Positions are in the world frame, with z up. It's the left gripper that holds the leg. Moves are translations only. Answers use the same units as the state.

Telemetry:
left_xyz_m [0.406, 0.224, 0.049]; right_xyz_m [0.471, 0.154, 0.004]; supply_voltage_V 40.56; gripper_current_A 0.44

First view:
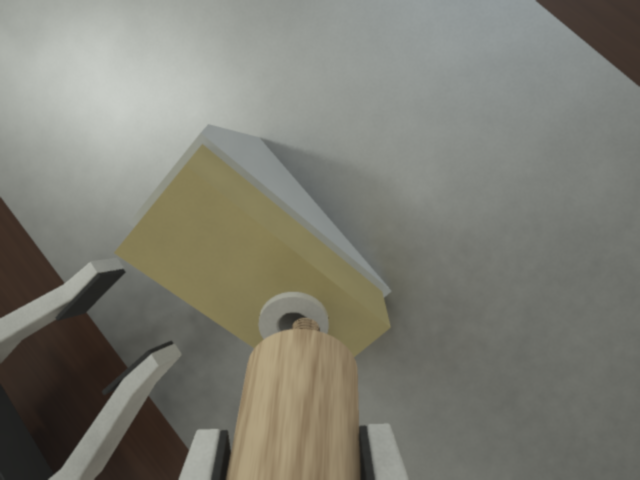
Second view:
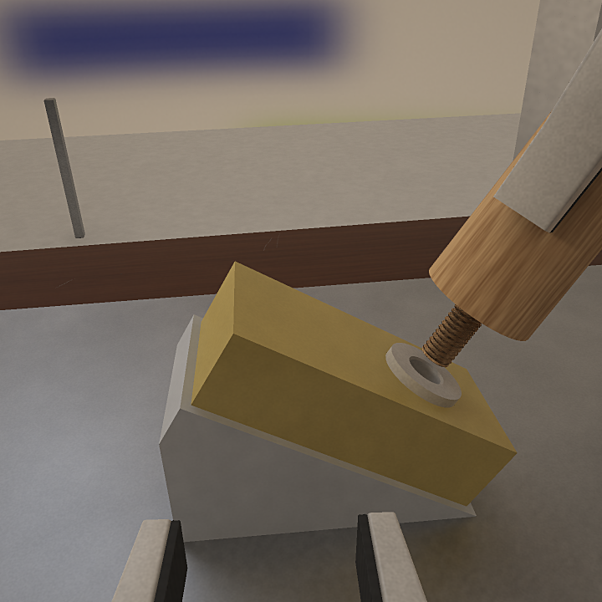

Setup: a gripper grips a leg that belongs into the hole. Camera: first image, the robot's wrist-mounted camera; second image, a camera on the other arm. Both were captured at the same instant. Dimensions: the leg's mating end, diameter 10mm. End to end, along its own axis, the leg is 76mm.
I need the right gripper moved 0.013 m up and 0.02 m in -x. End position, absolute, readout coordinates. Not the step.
[0.451, 0.154, 0.017]
